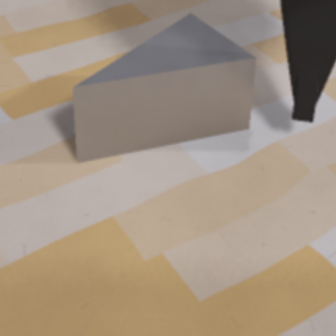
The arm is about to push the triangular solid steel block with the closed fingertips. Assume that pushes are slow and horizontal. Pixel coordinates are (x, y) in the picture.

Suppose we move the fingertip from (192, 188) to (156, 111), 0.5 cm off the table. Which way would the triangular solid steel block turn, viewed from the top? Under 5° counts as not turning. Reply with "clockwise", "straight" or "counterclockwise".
clockwise

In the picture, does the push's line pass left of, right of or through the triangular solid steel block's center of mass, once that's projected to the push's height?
Left of it

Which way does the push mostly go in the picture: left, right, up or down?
up
